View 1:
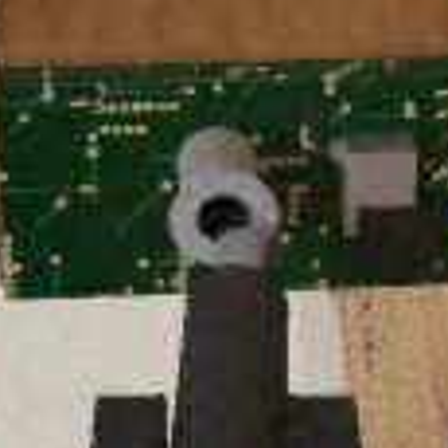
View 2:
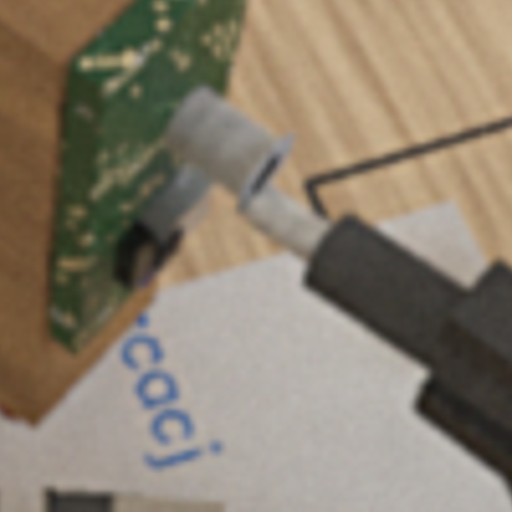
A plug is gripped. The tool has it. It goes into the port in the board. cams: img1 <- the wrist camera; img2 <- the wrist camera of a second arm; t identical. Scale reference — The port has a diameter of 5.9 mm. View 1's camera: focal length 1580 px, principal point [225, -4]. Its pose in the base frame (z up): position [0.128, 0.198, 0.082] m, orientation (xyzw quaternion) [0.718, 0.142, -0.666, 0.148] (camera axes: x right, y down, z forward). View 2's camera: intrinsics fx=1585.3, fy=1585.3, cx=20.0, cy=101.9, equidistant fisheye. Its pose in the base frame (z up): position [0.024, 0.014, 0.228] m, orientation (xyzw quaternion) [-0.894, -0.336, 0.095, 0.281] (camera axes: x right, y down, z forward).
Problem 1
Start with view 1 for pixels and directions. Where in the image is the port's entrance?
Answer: [223, 218]
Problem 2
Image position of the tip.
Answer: [241, 244]
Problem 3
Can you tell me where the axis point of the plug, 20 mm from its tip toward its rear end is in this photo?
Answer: [233, 364]
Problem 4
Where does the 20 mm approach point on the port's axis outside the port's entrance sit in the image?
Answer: [239, 330]
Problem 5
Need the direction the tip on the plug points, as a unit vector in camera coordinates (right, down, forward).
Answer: [0.04, -0.43, 0.90]
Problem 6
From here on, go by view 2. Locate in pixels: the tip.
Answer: [253, 200]
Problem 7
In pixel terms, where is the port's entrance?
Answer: [265, 173]
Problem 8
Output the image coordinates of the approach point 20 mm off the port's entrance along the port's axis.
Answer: [402, 270]
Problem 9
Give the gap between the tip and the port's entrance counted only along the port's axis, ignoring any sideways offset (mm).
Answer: 0.7
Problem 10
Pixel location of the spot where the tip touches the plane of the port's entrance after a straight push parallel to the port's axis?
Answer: [248, 197]
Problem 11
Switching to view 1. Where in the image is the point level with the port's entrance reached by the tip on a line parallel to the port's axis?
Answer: [240, 241]
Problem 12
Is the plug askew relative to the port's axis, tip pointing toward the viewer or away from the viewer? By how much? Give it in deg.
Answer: 0.9 degrees toward
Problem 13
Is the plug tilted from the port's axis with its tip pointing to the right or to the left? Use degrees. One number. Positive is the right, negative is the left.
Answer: +6.9
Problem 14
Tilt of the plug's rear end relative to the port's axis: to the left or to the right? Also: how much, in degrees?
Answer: 6.9 degrees left
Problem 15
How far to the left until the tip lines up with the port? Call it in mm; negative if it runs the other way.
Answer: +1.4
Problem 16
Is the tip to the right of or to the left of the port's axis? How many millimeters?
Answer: 1.4 mm right
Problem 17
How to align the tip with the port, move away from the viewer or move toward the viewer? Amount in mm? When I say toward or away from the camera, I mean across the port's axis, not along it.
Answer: 3.1 mm toward
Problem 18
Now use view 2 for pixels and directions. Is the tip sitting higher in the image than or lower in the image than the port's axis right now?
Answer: lower
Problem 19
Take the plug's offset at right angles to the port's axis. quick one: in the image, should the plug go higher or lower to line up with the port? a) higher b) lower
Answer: a
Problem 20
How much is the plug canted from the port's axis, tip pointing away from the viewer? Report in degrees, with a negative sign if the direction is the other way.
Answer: +6.7
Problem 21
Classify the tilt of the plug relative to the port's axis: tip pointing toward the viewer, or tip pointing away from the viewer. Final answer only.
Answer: away
